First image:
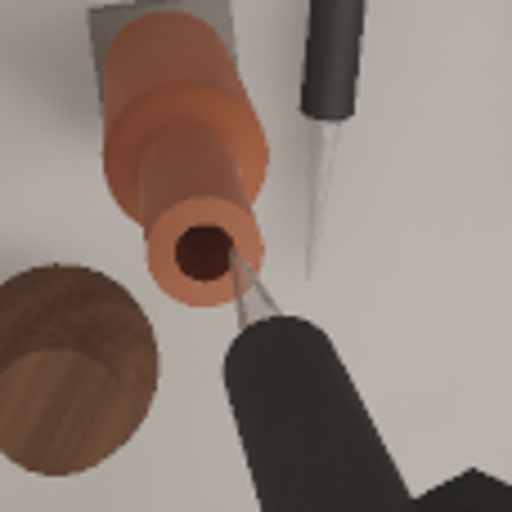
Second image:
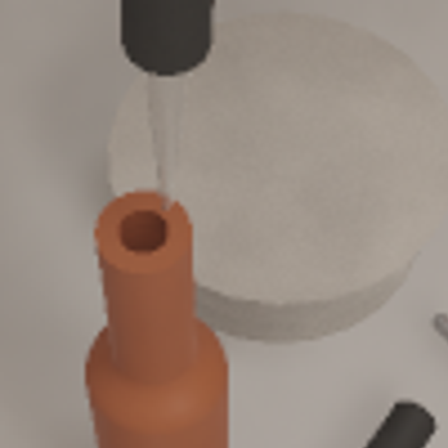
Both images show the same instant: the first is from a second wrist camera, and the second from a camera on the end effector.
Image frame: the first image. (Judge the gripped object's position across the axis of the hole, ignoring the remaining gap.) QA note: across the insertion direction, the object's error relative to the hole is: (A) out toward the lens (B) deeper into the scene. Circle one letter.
A
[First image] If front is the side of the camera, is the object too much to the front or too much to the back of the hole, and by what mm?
Too much to the front, 1.2 mm.
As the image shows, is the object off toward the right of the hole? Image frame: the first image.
Yes
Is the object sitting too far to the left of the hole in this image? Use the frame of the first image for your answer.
No
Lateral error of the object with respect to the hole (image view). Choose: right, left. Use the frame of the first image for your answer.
Right
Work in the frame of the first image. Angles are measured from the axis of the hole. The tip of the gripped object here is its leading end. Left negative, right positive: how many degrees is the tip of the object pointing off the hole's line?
-2°
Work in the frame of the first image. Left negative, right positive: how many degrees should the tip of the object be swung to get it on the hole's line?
2°
